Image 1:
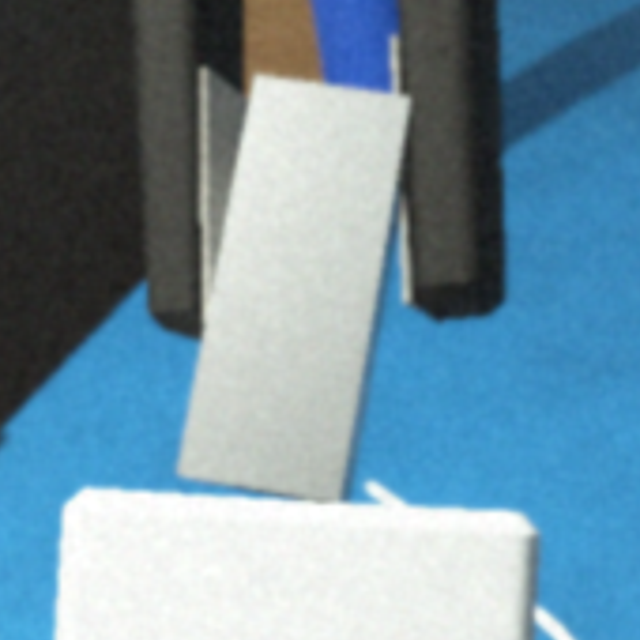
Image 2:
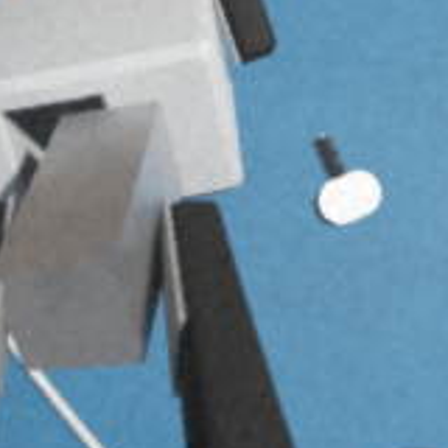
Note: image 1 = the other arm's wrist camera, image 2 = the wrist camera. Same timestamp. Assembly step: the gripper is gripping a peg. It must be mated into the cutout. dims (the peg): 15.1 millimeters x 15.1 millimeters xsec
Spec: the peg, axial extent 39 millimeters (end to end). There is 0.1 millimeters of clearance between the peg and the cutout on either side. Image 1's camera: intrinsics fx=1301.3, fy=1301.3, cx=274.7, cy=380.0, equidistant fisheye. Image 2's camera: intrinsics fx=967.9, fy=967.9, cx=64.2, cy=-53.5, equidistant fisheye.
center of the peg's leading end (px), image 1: (267, 492)
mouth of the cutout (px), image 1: (361, 509)
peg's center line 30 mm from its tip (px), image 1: (322, 195)
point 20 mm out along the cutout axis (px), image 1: (372, 301)
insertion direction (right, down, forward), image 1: [-0.06, 0.99, -0.12]
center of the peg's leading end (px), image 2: (123, 151)
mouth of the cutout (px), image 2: (62, 151)
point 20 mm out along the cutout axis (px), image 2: (46, 224)
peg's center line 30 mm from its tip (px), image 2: (82, 275)
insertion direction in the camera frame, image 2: [0.10, -0.30, 0.95]
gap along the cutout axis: 1 mm
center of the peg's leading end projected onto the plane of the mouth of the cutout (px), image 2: (124, 147)
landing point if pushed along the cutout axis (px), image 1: (266, 504)
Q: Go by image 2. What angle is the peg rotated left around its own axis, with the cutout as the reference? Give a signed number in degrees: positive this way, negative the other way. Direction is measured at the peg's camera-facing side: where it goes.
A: 2
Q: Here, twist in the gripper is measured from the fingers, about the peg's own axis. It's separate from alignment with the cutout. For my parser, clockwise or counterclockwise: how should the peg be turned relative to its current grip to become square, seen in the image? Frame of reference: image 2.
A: clockwise
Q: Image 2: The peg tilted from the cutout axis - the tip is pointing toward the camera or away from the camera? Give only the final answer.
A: toward
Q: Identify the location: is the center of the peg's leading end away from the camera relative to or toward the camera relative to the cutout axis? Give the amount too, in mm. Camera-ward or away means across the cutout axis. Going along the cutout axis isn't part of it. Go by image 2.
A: toward, 2 mm
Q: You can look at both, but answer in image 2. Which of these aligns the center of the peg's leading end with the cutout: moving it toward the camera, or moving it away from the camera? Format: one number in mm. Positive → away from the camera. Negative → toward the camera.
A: 2
